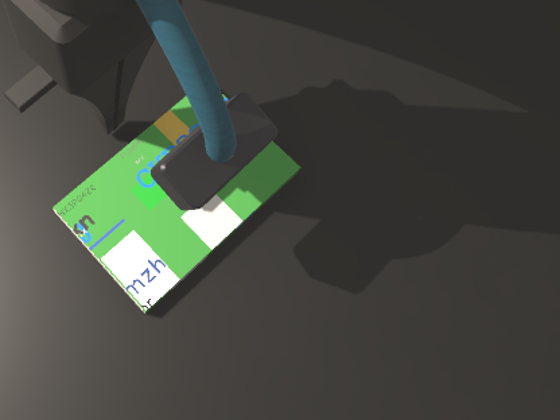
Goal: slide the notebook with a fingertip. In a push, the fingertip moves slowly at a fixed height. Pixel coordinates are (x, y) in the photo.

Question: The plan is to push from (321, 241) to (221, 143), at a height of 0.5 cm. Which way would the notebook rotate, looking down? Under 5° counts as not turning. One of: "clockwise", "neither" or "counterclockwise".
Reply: counterclockwise
